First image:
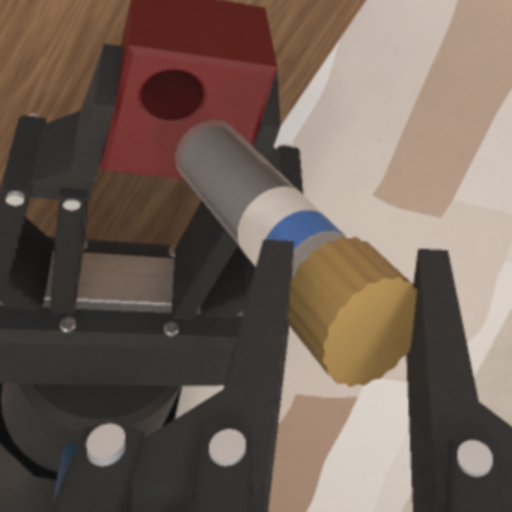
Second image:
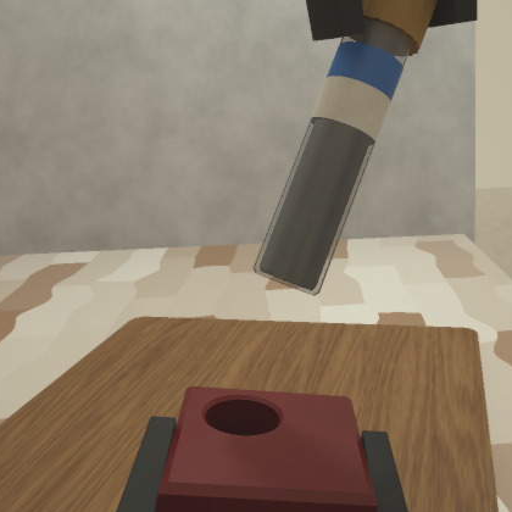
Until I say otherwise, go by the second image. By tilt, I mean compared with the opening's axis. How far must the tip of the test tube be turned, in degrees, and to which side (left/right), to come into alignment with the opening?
16 degrees, right

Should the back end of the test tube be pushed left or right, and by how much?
Left, 16°

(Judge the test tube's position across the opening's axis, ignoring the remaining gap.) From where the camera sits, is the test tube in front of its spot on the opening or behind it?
behind

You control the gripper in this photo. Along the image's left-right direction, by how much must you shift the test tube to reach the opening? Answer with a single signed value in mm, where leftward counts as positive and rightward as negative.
+6.5 mm

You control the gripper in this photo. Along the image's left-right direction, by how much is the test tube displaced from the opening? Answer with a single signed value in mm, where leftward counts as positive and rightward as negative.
-6.5 mm

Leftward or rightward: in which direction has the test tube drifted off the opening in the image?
Rightward

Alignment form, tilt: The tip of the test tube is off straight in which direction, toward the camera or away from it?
The tip is off straight by 16° toward the camera.

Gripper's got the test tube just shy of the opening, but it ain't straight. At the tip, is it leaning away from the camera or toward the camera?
Toward
